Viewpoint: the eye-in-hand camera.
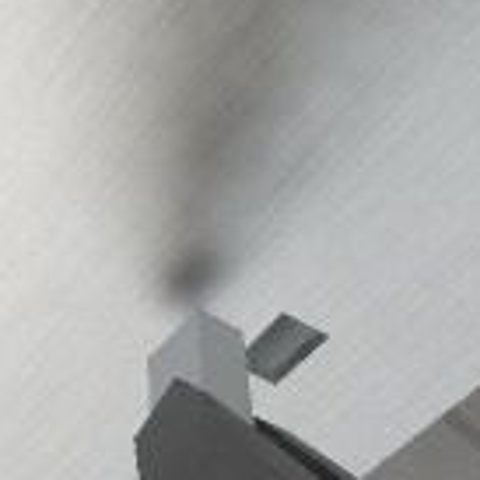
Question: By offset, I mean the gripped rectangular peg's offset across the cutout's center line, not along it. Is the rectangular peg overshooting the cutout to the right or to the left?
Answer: left
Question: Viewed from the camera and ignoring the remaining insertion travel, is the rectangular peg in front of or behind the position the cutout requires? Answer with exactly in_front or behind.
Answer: in_front
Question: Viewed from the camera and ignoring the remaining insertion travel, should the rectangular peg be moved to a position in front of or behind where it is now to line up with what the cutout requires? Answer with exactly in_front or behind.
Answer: behind
